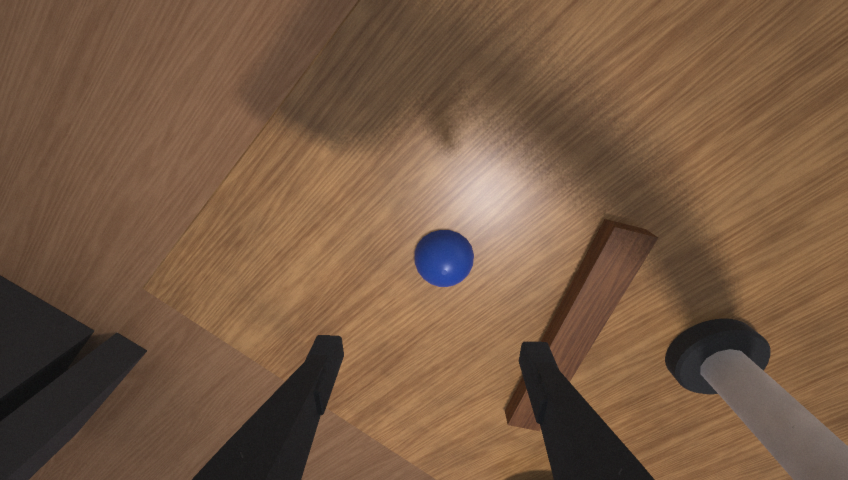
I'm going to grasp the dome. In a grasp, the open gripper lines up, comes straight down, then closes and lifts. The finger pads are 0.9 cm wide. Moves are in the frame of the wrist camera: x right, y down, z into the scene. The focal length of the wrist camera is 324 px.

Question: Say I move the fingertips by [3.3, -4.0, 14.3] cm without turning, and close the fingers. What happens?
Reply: The fingers miss it, and close on air.

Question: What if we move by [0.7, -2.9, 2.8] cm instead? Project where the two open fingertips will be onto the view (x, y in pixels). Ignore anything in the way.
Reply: [370, 271] and [516, 275]

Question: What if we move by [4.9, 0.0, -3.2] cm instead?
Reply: [471, 378] and [705, 386]
